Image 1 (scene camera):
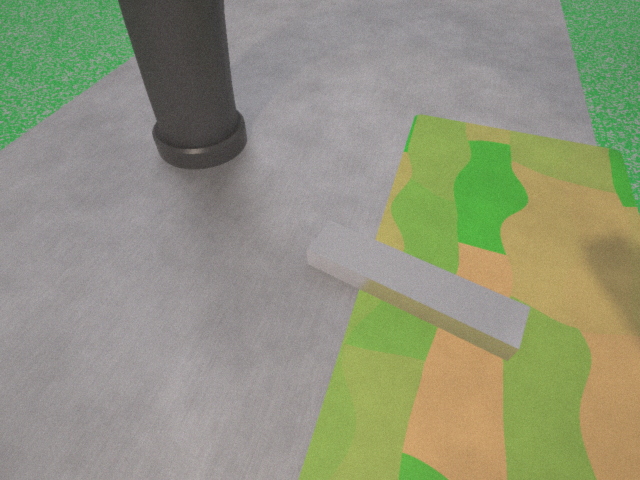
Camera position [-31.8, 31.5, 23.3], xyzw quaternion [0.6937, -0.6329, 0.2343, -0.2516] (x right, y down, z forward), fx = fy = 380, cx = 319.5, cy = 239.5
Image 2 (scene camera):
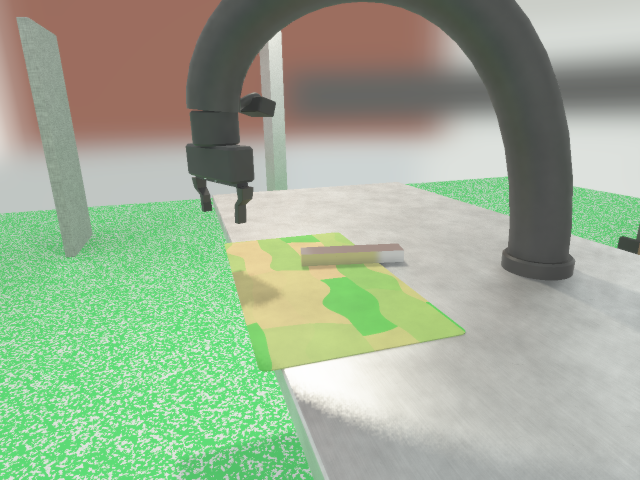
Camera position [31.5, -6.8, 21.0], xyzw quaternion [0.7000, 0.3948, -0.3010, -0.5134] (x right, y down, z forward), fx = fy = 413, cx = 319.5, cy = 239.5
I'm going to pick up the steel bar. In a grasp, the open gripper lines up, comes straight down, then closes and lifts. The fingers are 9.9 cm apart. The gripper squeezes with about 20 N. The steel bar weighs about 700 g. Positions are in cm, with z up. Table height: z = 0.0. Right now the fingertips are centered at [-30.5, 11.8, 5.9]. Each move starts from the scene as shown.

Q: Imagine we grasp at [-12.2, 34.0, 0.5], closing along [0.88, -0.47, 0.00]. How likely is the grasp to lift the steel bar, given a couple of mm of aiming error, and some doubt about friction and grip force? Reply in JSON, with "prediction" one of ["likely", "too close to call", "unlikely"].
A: {"prediction": "unlikely"}

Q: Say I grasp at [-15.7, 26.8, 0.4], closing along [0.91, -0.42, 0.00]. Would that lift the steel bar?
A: Yes

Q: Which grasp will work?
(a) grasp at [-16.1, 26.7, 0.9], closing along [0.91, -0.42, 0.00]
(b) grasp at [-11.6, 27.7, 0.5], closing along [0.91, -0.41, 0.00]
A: (a)
